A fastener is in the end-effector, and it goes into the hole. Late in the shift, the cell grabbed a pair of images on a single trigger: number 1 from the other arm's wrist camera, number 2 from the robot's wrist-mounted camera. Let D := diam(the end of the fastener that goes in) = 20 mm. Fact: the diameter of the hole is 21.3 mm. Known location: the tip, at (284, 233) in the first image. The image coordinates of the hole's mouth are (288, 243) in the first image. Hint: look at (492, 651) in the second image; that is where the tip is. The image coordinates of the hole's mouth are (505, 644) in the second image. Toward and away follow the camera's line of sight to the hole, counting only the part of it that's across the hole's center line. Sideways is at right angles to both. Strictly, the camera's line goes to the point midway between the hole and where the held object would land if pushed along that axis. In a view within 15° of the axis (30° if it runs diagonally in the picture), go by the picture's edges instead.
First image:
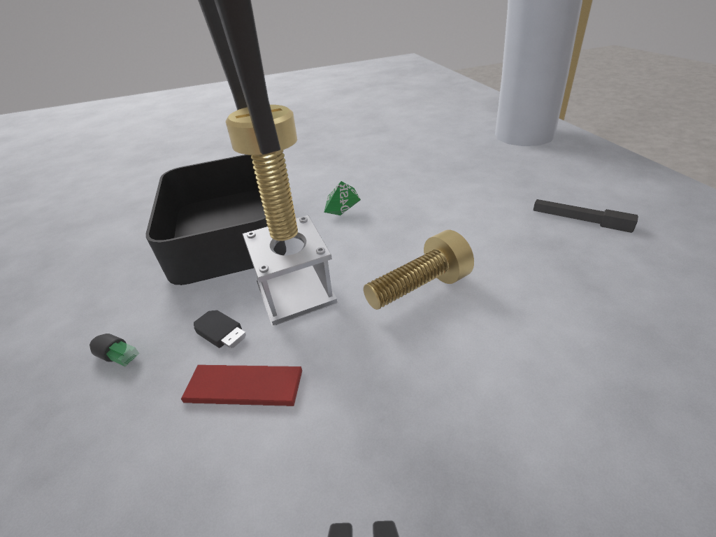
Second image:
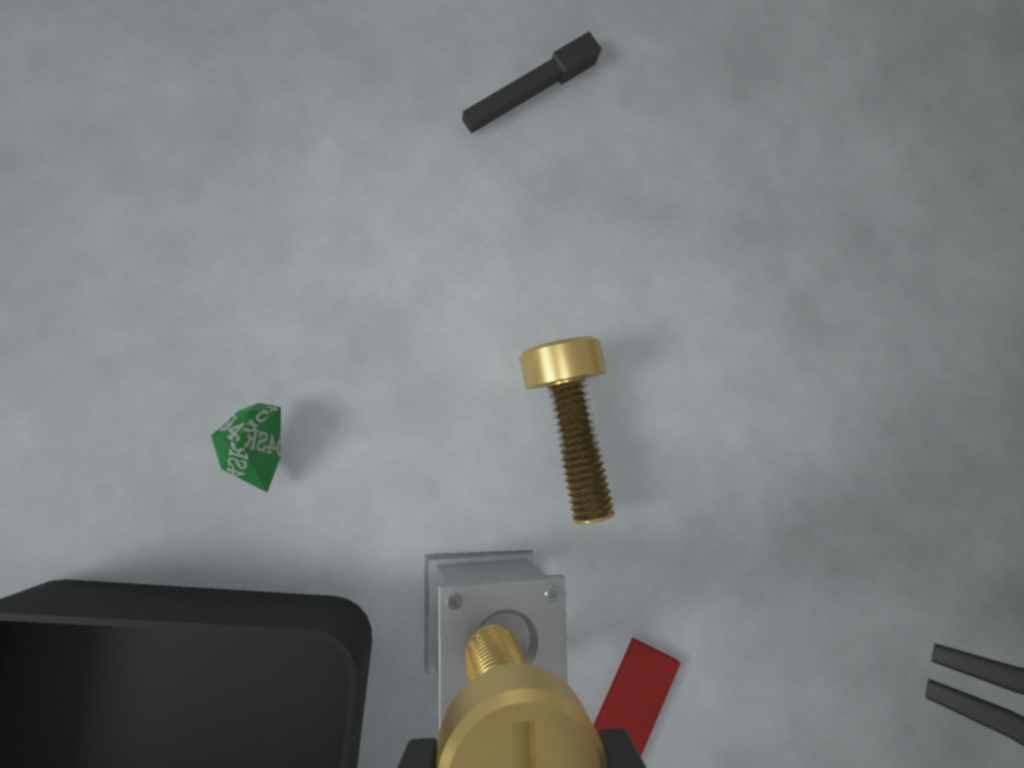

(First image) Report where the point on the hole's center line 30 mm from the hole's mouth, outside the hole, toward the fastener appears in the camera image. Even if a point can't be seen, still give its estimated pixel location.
(280, 207)

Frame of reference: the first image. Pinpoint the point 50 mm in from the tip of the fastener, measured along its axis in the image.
(269, 164)

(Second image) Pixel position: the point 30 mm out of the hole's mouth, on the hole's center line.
(526, 679)

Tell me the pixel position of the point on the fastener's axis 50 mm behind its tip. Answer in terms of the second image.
(508, 718)

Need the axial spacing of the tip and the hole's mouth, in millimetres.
4 mm

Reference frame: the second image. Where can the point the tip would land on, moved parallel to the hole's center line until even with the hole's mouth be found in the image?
(490, 647)

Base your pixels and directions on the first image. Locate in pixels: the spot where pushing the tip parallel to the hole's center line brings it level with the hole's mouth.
(285, 238)

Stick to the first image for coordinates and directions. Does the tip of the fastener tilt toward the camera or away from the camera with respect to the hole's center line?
toward

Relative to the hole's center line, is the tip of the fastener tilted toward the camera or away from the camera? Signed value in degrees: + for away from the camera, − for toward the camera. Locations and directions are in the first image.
-7

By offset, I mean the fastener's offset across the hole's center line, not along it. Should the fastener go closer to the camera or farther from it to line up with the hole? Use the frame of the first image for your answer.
Closer

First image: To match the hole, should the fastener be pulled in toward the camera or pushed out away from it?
Pulled in
